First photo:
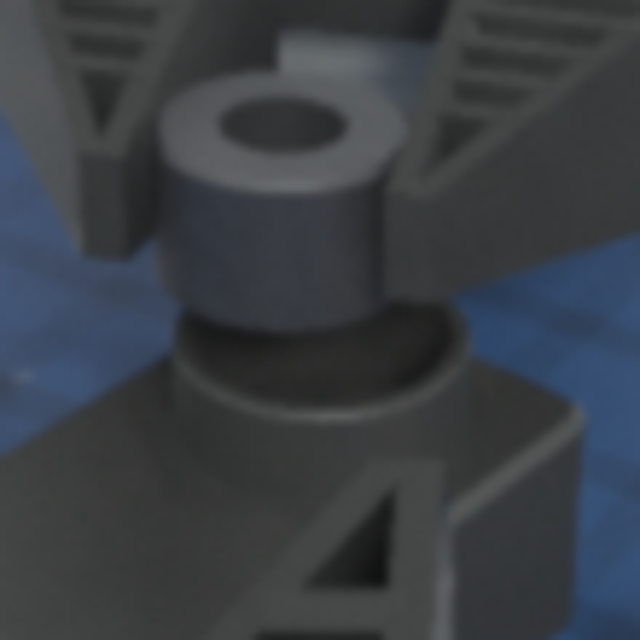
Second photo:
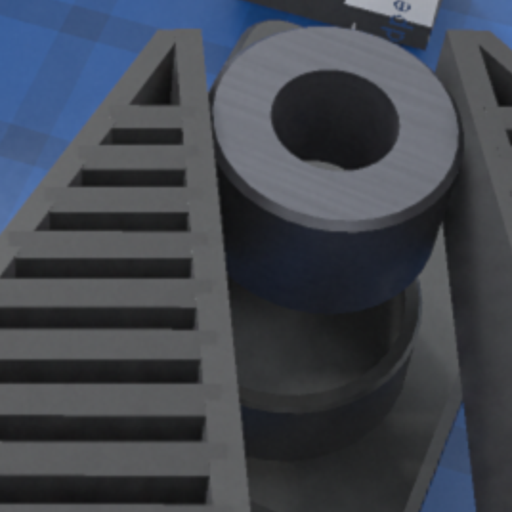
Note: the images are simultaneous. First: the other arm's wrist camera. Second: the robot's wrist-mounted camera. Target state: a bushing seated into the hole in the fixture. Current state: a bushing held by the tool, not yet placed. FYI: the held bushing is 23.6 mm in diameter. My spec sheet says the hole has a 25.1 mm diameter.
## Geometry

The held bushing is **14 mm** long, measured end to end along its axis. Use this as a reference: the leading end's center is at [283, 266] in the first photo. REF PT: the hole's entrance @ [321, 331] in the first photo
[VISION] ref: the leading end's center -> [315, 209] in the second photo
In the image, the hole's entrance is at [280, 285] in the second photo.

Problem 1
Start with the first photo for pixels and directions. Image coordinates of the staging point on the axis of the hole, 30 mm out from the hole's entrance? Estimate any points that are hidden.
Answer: [320, 47]
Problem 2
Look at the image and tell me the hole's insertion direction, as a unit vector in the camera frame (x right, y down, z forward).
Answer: [-0.05, 0.80, 0.59]
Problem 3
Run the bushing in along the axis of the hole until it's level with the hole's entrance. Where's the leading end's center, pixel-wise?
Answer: [284, 345]
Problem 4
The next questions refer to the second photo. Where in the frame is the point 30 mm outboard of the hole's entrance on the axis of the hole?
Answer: [315, 89]
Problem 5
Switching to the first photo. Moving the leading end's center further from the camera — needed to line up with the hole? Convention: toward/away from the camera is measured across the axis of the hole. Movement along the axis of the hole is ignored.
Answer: Yes
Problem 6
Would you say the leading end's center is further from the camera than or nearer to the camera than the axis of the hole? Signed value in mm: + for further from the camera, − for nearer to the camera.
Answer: -2.3
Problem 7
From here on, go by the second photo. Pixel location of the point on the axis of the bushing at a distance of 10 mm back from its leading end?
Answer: [328, 148]
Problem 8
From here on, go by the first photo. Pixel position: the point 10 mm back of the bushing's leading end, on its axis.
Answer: [283, 169]
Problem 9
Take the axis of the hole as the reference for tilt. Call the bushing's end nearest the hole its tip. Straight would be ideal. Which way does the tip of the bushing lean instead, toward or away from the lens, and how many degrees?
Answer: Toward the lens, 2°
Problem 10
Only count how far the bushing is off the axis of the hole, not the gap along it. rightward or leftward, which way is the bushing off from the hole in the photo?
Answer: leftward
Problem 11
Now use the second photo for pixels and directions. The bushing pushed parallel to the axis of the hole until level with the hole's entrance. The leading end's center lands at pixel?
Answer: [305, 260]
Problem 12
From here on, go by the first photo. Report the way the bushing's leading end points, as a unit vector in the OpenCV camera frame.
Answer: [-0.06, 0.83, 0.56]
